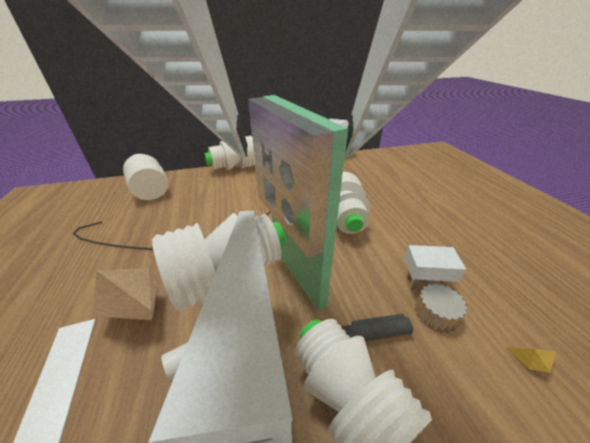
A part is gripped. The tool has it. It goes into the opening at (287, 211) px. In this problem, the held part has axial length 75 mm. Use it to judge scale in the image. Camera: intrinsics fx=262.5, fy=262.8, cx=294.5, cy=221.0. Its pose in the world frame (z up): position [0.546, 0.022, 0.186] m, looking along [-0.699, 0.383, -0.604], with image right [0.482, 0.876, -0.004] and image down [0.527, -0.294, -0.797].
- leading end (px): [280, 233]
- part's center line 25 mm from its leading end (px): [246, 245]
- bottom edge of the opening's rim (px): [291, 224]
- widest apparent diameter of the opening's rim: 26 px
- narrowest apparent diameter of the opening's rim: 10 px
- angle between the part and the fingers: 69 degrees
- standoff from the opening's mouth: 7.6 mm
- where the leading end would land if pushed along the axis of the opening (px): [290, 230]
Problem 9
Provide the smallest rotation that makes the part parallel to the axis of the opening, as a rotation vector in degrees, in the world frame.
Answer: [0, 0, 0]
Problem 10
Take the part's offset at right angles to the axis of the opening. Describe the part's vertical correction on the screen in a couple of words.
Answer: Move it up
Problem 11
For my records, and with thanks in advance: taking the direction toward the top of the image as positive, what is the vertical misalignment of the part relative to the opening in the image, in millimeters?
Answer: -12.9 mm
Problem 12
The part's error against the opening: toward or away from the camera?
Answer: Away
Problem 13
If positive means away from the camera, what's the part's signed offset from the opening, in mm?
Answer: +5.9 mm
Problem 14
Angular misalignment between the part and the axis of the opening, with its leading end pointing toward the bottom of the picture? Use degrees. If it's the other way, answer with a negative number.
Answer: 0
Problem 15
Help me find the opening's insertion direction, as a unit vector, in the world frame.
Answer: [0.00, 1.00, 0.00]
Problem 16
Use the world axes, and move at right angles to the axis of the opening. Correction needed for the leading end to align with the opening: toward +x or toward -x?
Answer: -x
